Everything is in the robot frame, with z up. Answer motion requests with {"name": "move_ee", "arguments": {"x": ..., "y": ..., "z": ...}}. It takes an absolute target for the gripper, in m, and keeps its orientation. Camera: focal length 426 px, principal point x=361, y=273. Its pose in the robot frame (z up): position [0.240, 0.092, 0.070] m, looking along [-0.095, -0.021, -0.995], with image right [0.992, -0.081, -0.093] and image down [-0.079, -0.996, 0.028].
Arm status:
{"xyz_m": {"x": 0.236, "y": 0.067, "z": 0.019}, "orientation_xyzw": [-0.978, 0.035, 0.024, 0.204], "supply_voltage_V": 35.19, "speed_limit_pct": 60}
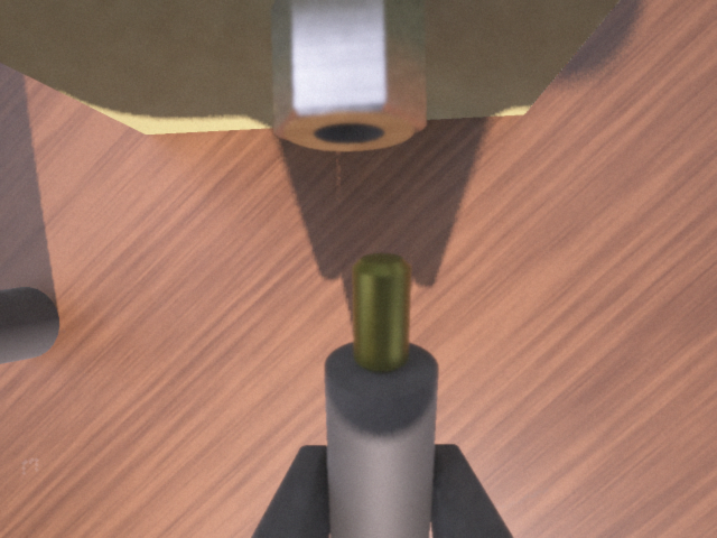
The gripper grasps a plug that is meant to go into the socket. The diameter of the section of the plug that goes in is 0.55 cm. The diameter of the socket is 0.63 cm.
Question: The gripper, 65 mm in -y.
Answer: {"name": "move_ee", "arguments": {"x": 0.236, "y": 0.002, "z": 0.019}}
